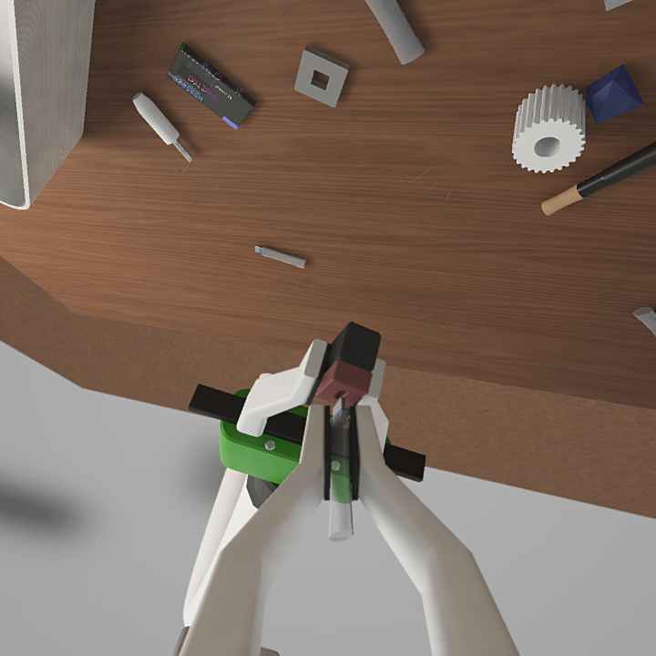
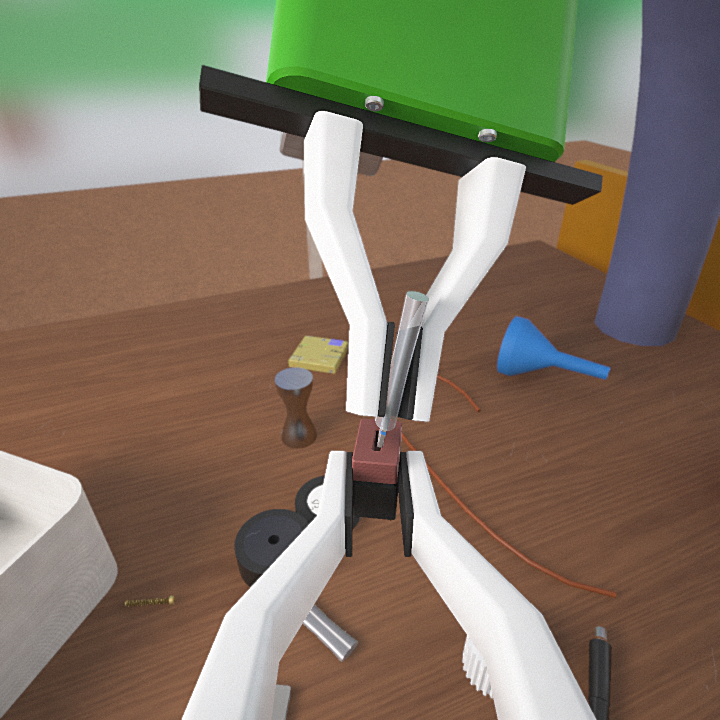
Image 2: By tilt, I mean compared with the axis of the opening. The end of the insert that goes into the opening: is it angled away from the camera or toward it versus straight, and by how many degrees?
Toward the camera, 13°

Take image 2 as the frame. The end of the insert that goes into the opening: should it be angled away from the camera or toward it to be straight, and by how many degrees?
Away from the camera, 13°

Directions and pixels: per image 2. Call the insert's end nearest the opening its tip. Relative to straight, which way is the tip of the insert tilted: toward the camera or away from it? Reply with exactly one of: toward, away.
toward

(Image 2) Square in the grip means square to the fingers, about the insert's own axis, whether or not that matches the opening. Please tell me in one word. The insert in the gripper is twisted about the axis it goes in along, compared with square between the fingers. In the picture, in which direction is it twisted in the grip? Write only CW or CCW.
CW

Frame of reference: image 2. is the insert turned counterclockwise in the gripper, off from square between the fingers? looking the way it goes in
no

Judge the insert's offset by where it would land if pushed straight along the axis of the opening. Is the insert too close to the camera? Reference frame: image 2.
Yes.

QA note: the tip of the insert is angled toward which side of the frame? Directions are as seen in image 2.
Left

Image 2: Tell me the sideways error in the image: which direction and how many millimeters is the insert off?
Right, 0.7 mm
